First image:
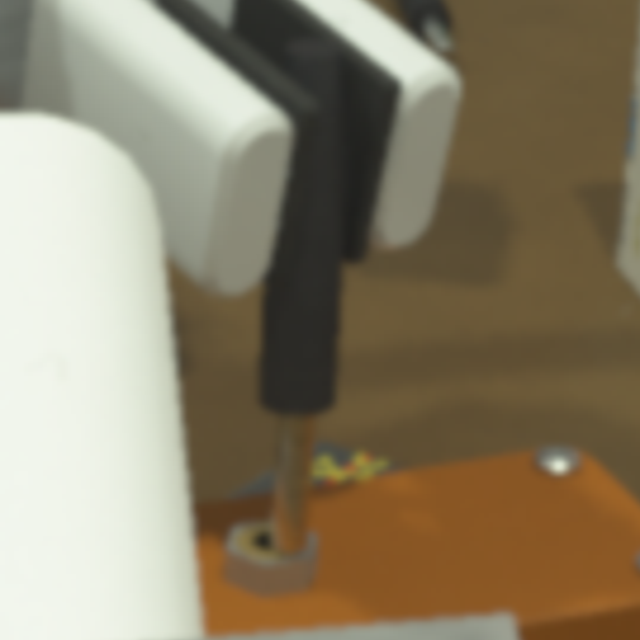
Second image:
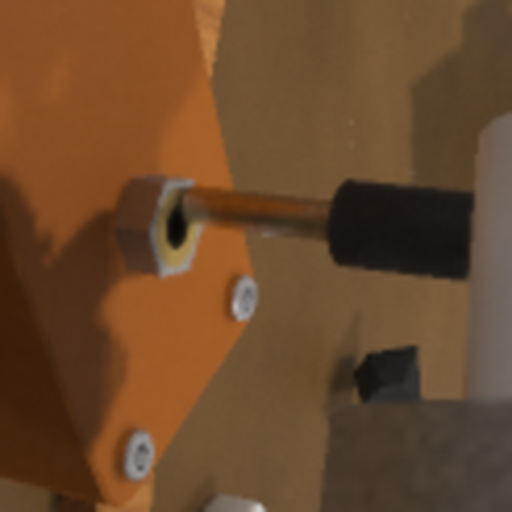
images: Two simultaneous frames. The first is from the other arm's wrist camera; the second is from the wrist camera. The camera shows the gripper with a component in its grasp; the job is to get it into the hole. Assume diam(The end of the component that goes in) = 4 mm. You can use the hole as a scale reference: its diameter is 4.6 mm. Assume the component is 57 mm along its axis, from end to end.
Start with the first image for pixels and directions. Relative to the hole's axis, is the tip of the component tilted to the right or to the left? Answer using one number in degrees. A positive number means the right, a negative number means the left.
-1

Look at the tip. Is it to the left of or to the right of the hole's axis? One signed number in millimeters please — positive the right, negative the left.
2.0

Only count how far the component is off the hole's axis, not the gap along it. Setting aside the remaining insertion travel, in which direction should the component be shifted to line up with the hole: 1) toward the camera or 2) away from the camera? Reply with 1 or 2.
2

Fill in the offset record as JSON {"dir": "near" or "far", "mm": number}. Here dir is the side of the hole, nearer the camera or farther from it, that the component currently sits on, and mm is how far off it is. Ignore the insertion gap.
{"dir": "near", "mm": 1.8}

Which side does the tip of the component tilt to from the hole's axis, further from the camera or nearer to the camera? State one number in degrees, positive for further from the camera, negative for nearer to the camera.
-1

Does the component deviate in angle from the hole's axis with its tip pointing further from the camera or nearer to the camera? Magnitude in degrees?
nearer, 1°
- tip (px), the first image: [289, 548]
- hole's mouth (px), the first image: [271, 542]
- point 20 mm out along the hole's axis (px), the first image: [277, 378]
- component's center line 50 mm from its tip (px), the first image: [311, 113]
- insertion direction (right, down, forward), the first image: [0.02, 0.82, 0.57]
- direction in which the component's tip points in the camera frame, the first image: [0.00, 0.83, 0.55]
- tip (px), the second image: [187, 204]
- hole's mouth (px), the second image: [177, 227]
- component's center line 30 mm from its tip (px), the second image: [462, 235]
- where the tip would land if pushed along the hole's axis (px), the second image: [185, 204]
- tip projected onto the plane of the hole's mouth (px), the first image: [289, 550]
